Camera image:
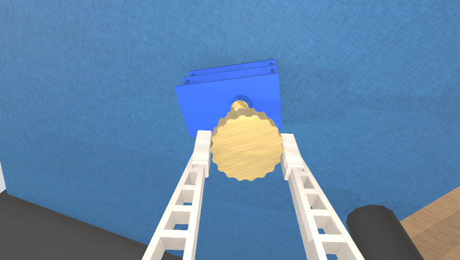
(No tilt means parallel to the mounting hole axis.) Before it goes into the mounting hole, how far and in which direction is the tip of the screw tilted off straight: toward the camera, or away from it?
12° away from the camera
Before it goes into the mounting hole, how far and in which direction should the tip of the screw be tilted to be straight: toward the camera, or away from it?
12° toward the camera
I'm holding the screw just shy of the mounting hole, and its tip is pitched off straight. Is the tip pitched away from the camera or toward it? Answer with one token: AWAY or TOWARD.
AWAY
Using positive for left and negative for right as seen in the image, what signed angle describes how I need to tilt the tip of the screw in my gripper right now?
-6°
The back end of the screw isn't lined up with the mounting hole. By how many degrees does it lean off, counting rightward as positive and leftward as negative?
+6°
